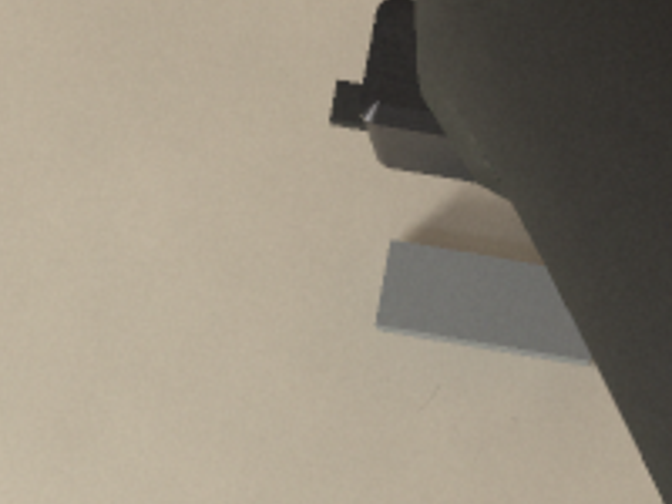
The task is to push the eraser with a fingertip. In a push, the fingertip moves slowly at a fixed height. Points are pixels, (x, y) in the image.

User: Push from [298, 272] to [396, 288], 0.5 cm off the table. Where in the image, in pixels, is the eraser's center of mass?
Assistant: [490, 303]

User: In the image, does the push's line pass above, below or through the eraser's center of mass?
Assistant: Through it

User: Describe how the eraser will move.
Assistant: It slides along with almost no turn.
